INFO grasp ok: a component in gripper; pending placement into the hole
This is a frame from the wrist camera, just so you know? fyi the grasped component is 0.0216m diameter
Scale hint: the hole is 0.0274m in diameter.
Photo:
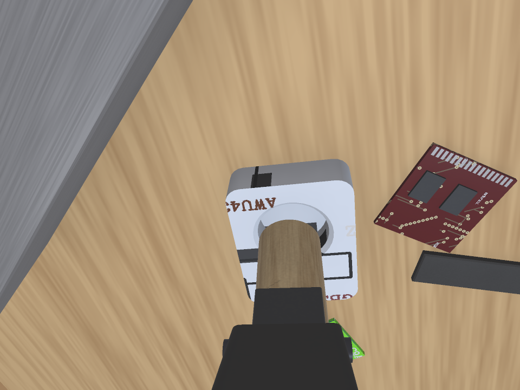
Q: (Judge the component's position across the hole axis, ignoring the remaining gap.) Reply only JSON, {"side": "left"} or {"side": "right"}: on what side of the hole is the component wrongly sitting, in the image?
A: {"side": "left"}
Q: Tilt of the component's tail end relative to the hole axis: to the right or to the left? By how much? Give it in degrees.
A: 1.1° right
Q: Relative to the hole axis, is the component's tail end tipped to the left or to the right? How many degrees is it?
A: 1.1° right
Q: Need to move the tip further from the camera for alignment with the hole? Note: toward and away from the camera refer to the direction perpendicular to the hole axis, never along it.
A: yes
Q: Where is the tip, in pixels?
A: (289, 243)
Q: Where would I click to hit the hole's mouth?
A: (293, 235)
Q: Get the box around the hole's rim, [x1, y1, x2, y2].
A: [257, 206, 329, 261]
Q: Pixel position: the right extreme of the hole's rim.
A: (329, 235)
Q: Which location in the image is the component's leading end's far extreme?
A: (289, 265)
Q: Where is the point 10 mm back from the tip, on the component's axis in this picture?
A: (289, 263)
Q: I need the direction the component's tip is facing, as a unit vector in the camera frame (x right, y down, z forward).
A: [0.04, -0.58, 0.82]
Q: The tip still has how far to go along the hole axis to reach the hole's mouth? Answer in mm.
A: 11.3 mm
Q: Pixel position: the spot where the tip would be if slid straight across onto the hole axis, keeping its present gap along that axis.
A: (293, 255)
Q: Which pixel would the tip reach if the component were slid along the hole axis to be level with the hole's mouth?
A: (289, 223)
